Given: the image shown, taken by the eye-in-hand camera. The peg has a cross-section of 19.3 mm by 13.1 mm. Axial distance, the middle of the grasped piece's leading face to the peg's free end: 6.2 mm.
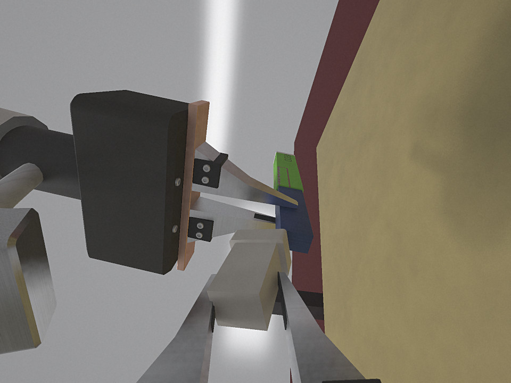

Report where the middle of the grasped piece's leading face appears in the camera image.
(263, 246)
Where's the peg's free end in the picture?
(294, 241)
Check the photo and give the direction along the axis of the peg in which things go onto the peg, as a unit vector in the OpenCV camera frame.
[0.06, -0.42, 0.91]
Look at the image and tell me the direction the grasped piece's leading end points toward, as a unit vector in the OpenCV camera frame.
[0.27, -0.39, 0.88]
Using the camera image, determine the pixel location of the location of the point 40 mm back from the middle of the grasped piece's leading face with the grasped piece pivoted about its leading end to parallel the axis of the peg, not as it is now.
(260, 304)
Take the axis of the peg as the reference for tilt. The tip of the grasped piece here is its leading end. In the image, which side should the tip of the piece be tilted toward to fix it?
Left
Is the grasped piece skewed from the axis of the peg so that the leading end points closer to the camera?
no
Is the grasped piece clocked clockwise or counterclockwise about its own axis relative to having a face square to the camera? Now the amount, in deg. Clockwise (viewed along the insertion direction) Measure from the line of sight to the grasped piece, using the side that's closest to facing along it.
counterclockwise, 28 degrees
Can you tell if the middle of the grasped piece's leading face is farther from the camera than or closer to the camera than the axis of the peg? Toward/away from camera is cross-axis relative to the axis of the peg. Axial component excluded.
closer
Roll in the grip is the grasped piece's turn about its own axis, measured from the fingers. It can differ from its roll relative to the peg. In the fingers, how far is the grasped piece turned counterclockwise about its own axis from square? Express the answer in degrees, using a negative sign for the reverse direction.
11
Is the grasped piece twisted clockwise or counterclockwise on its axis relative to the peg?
counterclockwise
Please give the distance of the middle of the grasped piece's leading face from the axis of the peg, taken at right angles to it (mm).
17.9 mm
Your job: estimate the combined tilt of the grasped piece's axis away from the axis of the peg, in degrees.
12 degrees
